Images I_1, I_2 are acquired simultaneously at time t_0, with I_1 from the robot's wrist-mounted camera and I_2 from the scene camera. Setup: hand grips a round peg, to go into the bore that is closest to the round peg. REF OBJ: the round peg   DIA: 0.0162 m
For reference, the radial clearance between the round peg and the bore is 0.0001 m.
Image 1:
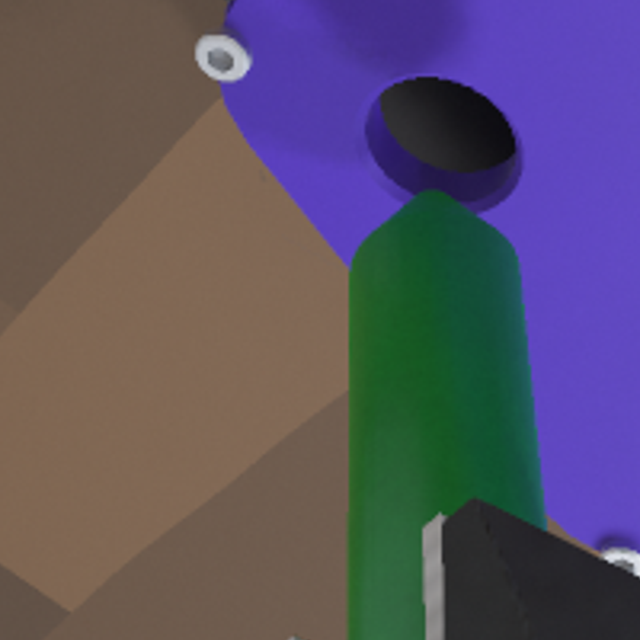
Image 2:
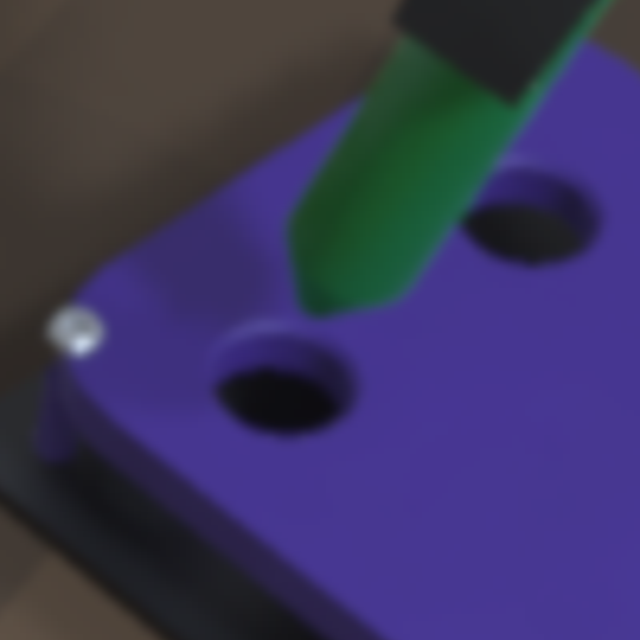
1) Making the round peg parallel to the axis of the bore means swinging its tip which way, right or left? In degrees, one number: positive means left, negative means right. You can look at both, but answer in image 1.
-16
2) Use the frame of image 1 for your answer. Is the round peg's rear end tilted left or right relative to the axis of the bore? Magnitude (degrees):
16° right
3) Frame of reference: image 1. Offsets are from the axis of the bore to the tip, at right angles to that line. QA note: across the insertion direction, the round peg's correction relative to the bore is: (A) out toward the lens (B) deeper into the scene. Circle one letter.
B
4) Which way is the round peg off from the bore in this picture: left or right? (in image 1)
right
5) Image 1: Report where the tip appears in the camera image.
(431, 205)
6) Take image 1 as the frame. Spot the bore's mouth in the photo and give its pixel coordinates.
(437, 147)
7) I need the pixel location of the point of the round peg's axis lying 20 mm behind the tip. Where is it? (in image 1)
(438, 354)
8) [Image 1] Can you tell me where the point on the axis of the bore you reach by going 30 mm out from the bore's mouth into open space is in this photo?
(356, 340)
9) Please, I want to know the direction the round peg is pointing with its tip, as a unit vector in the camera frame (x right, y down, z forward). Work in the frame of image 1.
[-0.02, -0.61, 0.79]
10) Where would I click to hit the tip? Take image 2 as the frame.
(312, 306)
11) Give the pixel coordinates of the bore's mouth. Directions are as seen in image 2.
(281, 378)
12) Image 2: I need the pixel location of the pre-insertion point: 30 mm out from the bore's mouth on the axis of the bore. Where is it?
(323, 192)
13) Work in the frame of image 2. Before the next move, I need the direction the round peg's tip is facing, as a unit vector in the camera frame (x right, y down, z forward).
[-0.30, 0.51, 0.81]
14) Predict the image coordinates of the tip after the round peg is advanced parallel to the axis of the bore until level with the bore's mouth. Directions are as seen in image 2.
(298, 371)
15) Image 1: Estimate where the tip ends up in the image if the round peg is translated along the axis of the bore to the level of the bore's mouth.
(457, 142)
